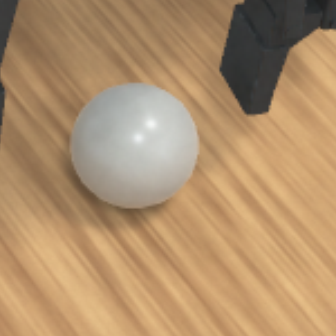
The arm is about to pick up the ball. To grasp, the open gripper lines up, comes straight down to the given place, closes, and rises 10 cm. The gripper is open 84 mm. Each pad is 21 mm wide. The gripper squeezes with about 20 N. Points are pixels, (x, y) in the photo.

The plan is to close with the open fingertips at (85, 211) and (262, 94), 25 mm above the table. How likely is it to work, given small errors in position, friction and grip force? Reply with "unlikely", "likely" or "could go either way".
could go either way
